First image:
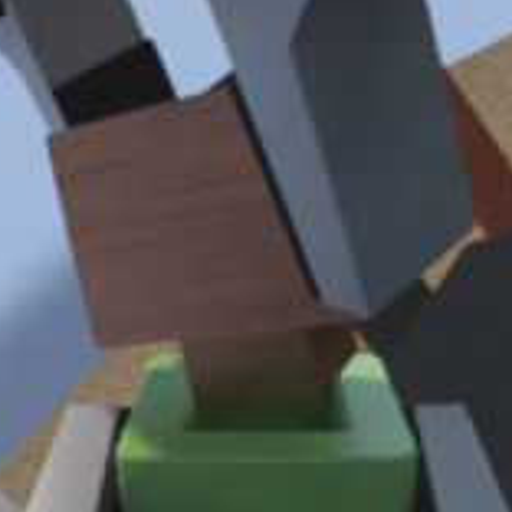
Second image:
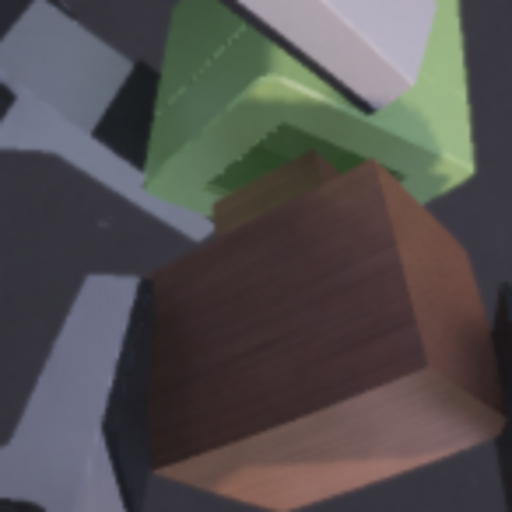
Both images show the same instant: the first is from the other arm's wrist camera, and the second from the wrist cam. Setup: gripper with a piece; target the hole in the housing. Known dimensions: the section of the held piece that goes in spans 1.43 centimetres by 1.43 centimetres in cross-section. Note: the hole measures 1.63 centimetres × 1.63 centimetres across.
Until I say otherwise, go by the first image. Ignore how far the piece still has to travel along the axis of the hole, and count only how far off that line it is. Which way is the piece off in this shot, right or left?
It's off to the right.

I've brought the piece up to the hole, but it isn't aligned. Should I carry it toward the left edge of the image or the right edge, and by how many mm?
The left edge, 2 mm

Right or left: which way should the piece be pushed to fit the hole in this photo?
It should be pushed to the left.

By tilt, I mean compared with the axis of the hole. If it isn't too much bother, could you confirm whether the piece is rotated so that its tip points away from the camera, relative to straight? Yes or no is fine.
No

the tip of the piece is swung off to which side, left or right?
right

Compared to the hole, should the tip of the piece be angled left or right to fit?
Left.

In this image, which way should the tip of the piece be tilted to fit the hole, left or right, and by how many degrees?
Left, 12 degrees
